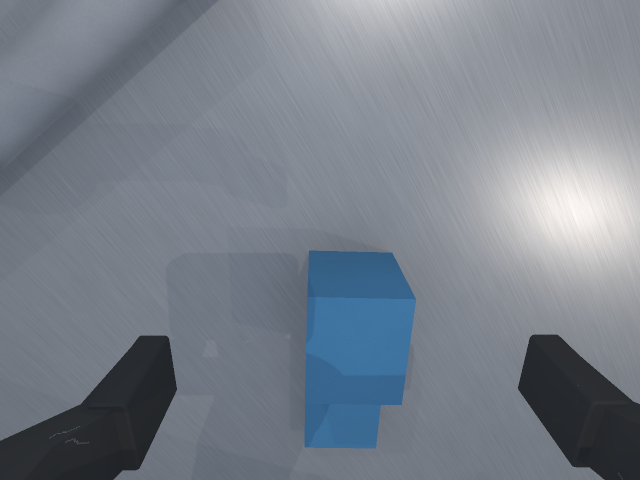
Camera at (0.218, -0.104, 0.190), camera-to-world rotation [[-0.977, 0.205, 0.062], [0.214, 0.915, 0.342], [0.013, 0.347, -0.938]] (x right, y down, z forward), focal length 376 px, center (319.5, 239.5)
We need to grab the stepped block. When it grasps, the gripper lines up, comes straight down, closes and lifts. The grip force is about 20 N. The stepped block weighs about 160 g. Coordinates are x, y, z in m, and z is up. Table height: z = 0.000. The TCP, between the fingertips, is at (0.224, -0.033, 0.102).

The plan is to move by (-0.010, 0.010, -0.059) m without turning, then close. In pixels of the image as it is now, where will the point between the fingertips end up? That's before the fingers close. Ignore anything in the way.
(364, 290)

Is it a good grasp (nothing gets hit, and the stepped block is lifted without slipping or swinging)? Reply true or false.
true
